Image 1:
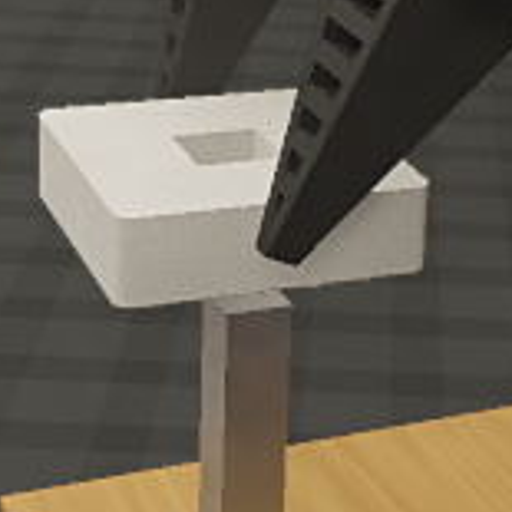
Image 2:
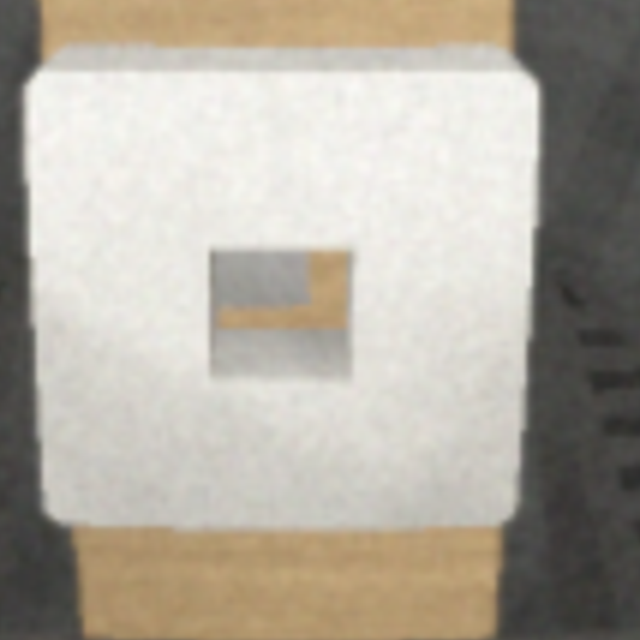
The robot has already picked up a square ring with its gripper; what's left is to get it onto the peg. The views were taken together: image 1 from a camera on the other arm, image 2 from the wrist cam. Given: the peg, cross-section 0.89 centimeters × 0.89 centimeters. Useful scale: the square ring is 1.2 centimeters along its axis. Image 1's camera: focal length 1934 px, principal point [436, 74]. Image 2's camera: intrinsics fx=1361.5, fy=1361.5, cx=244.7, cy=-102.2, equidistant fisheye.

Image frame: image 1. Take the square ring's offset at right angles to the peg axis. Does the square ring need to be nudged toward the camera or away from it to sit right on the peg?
Toward it
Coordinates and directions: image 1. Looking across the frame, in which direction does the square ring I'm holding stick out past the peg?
To the left.
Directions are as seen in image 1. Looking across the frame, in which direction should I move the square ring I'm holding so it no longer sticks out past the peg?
To the right.
